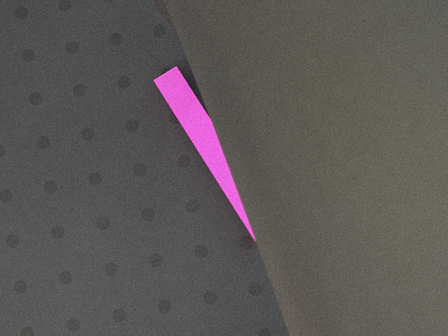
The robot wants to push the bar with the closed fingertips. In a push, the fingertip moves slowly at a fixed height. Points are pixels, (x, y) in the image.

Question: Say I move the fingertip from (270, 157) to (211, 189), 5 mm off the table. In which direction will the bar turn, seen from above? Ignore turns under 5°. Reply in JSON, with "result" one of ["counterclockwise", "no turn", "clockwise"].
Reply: {"result": "clockwise"}

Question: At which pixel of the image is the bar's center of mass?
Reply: (218, 157)

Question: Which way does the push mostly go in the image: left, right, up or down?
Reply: left
